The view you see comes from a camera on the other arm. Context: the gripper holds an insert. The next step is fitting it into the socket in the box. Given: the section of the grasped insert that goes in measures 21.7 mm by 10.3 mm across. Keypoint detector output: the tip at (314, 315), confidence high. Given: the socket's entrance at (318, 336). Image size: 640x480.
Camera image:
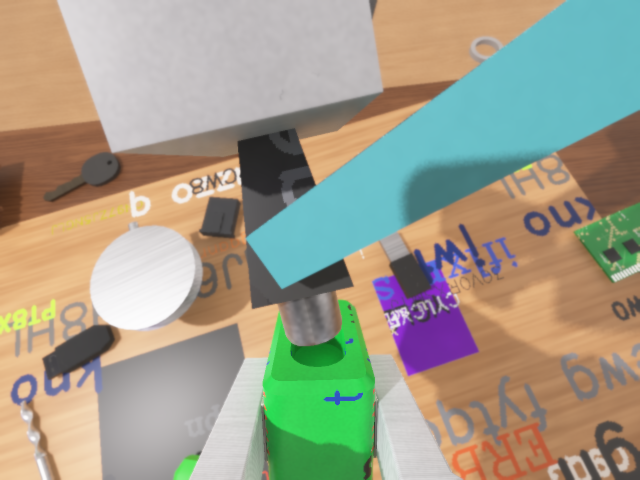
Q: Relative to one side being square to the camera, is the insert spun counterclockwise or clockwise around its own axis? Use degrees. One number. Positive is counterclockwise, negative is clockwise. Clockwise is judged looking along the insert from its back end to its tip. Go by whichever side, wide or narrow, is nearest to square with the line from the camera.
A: -5
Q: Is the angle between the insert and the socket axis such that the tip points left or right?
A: Right
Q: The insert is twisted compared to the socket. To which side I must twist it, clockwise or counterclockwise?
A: Clockwise
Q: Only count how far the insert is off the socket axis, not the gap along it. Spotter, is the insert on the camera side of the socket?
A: Yes
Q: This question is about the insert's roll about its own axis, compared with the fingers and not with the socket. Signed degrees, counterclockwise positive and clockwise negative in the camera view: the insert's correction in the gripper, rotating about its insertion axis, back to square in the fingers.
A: -7°
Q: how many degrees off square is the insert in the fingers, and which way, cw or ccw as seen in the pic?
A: 7° ccw
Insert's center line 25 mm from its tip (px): (283, 188)
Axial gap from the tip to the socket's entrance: 14.5 mm
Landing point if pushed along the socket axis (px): (315, 380)
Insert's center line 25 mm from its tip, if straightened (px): (310, 185)
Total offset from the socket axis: 16.9 mm
